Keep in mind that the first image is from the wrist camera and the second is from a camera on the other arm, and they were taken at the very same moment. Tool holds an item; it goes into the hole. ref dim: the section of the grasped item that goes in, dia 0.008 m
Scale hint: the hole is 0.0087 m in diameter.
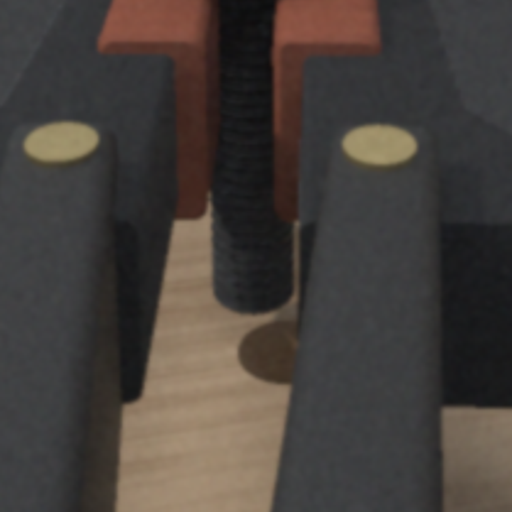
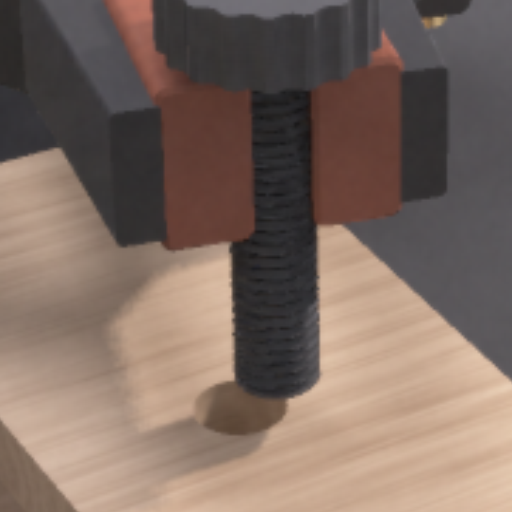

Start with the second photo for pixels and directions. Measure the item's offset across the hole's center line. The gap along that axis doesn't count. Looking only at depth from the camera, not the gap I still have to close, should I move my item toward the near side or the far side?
Toward the far side.

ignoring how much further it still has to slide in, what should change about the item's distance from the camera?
make it farther

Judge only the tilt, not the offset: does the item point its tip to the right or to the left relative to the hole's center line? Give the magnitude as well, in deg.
0 deg

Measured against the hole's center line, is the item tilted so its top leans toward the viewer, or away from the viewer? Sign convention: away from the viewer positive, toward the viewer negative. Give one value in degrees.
0
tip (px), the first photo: (254, 290)
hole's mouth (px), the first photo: (284, 351)
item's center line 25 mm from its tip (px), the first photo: (251, 45)
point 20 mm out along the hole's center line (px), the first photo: (283, 158)
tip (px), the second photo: (277, 376)
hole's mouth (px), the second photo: (240, 407)
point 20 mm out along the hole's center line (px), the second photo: (233, 224)
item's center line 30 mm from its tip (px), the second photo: (270, 90)
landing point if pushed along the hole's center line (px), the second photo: (278, 417)
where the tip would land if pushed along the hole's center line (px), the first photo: (254, 332)
